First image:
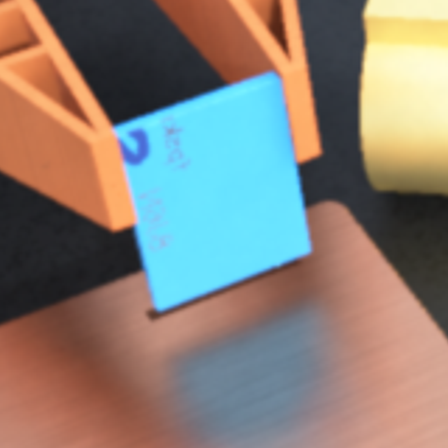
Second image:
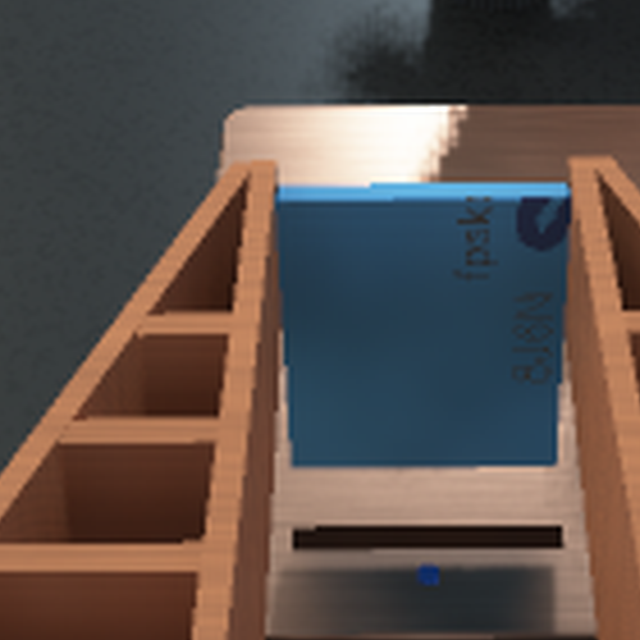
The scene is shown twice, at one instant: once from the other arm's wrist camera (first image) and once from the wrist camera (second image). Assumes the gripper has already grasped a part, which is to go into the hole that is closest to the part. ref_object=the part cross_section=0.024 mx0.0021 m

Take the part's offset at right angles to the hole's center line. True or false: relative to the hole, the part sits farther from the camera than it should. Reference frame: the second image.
True
